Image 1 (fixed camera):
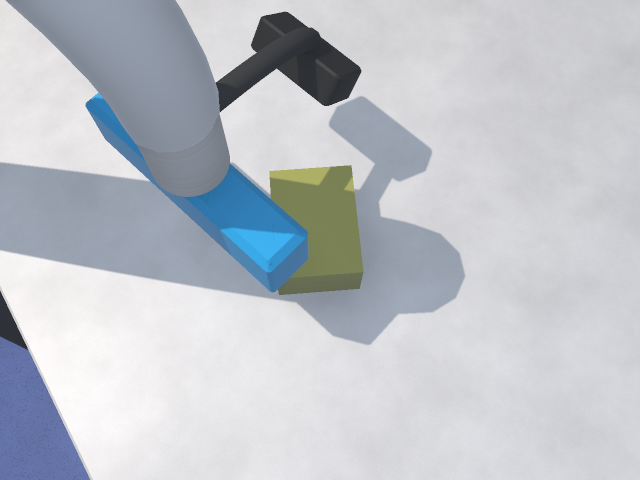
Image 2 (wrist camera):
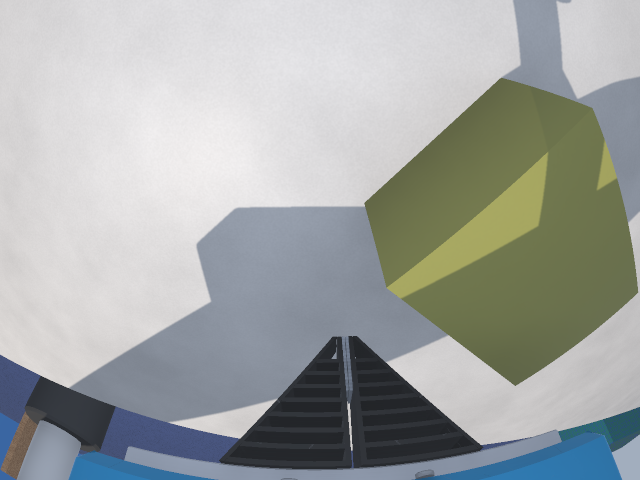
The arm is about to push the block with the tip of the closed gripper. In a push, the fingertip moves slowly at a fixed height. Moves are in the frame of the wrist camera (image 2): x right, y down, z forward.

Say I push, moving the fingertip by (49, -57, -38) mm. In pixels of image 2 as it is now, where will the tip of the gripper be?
(522, 176)

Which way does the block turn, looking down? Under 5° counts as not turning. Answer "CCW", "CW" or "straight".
CW

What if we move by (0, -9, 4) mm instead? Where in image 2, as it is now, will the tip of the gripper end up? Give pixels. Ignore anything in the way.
(343, 319)

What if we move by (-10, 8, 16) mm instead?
(318, 349)

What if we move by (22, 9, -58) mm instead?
(455, 450)
